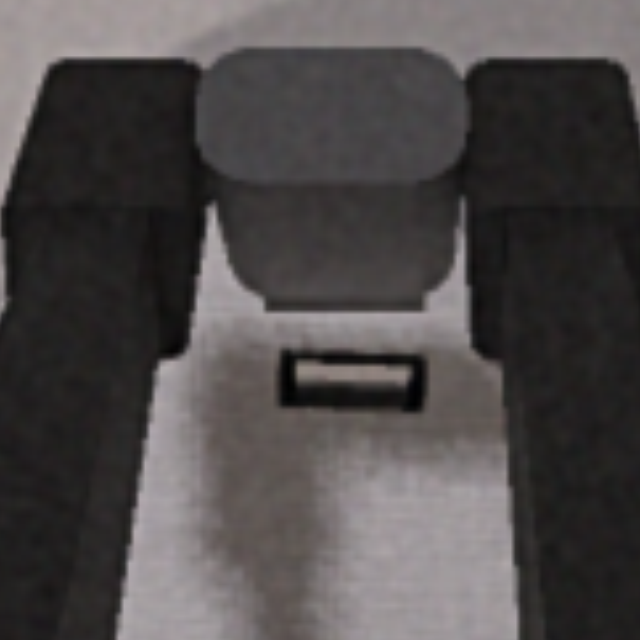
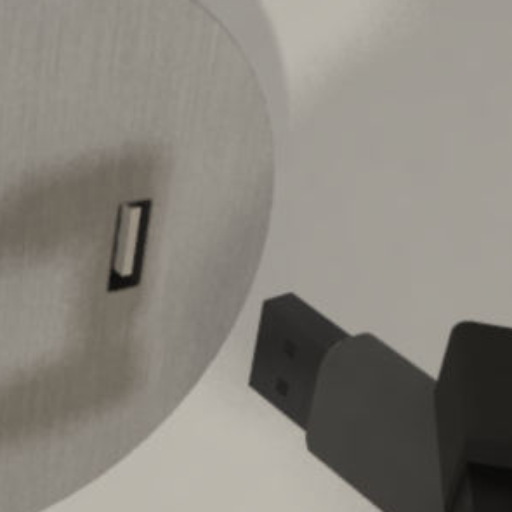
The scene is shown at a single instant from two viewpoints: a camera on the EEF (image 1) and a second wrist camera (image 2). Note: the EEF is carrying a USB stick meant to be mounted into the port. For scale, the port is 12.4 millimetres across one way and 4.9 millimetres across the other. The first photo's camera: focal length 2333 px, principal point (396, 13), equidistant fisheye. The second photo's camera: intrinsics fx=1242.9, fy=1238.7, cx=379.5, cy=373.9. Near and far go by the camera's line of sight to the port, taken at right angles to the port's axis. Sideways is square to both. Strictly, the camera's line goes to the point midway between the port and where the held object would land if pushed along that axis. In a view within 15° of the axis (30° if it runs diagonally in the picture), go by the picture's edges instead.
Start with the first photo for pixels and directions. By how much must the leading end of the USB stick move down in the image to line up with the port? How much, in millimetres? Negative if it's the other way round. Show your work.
Tip at (345, 284), port at (351, 381)
Gap along the axis ≈ 24.5 mm
Pushed straight in, it lands at (351, 354)
Its miss has a component of 26.5 px up in the image
Scale that way ≈ 11.52 px/mm
Offset = 26.5 / 11.52 = 2.3 mm
=> 2.3
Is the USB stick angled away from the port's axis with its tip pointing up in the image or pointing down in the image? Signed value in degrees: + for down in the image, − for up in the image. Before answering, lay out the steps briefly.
Tip at (345, 284)
30 mm back along its center line: (335, 168)
If it were straight, that would be at (335, 168)
The difference has a component of 0.0 px up in the image
At about 15.34 px/mm, that's 0.0 / 15.34 = 0.0 mm
Its rear end leans asin(0.0 / 30) = 0° that way
=> 0
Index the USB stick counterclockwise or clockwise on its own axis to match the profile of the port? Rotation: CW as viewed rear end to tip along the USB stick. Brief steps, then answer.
Across its tip, its midline runs from (265, 284) to (426, 284)
Matched to the port, that would run from (265, 281) to (426, 287)
So it's rolled about 2° counterclockwise
=> clockwise
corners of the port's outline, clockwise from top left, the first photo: (280, 350), (425, 355), (423, 412), (277, 406)
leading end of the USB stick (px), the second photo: (268, 338)
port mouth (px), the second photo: (129, 246)
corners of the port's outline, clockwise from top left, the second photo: (118, 204), (151, 199), (138, 285), (107, 292)
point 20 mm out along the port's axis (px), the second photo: (228, 324)
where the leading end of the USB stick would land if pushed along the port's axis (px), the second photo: (144, 242)
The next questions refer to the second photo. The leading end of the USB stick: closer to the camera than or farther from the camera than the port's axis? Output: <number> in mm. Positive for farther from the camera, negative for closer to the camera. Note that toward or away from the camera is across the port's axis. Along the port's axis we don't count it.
1.7
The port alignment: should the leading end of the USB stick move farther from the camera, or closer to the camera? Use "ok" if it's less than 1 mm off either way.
closer
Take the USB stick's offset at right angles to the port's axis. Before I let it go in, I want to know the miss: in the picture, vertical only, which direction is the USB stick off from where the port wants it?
Up
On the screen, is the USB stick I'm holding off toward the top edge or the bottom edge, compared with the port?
top
